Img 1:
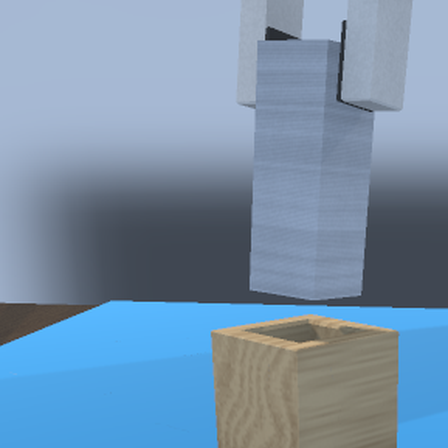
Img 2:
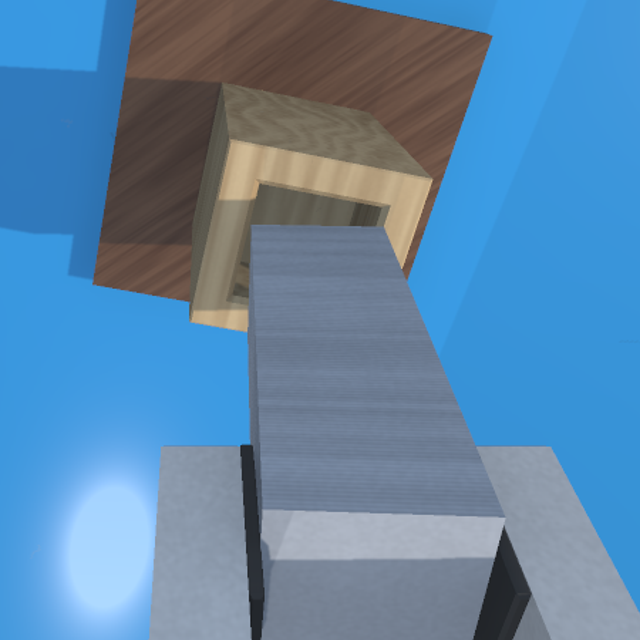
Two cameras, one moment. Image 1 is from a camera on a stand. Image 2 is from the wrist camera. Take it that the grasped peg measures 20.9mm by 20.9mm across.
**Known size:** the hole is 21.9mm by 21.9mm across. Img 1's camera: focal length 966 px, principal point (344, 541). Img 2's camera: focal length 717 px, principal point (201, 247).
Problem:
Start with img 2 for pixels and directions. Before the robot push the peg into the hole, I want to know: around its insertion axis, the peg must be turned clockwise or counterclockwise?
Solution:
Clockwise
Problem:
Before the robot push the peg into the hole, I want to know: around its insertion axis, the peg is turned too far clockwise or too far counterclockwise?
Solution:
Too far counterclockwise
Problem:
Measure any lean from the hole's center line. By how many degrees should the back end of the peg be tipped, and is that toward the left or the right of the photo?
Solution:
4°, toward the right.
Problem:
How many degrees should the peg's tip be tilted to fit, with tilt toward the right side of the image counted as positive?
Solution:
-4°
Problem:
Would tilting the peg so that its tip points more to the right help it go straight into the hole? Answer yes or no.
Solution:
no
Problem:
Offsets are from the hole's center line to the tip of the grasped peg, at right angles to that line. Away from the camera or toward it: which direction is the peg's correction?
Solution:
Toward the camera.
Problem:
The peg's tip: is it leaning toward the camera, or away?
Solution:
toward
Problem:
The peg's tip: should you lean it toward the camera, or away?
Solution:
away
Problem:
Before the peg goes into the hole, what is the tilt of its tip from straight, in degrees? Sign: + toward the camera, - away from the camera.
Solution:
+3°
